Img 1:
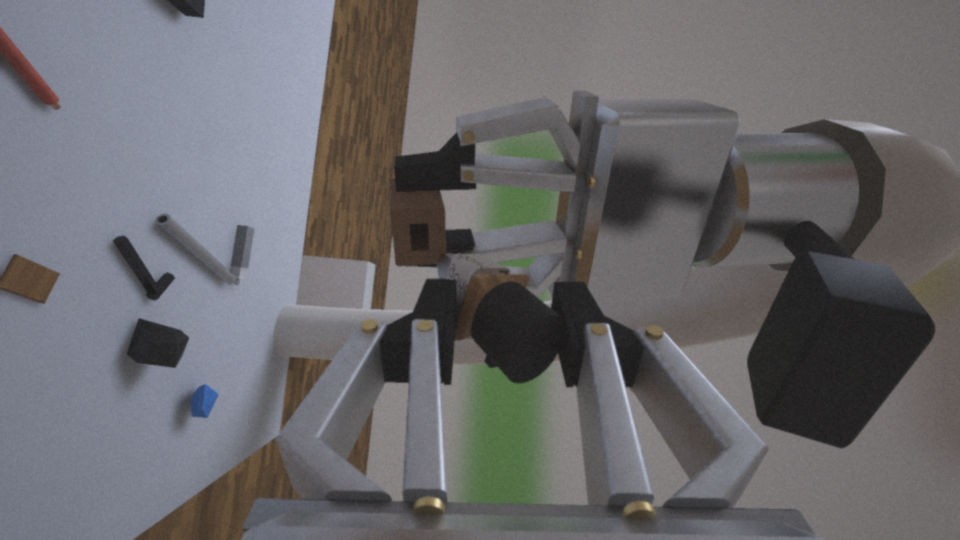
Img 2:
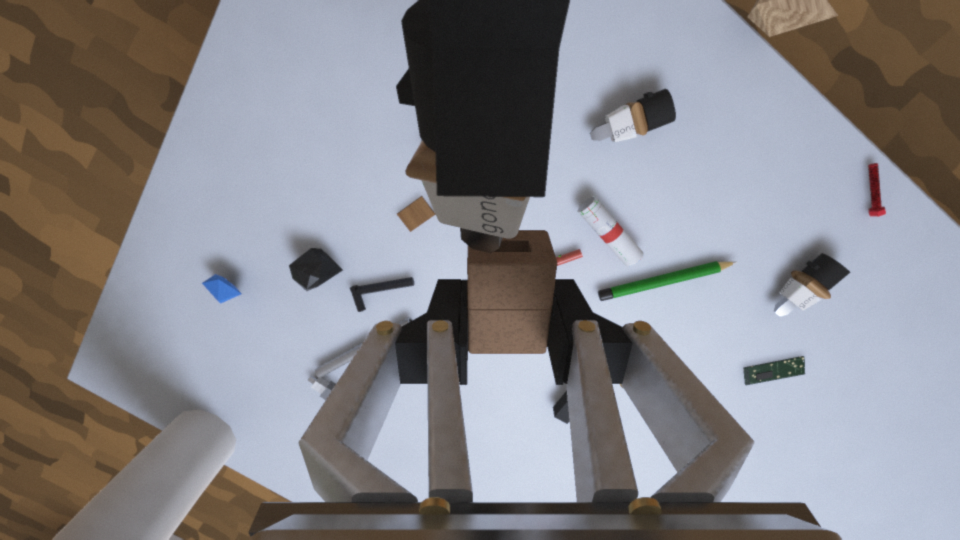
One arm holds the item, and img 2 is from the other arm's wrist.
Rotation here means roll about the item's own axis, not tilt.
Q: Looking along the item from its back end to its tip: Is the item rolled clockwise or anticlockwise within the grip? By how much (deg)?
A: Clockwise, 18°
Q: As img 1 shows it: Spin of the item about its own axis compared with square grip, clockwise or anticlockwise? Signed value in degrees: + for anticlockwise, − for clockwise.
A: -18
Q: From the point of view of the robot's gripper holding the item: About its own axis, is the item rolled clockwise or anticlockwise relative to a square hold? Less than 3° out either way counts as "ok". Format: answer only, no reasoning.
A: Clockwise
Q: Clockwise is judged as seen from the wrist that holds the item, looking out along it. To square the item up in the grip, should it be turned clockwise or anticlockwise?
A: Anticlockwise
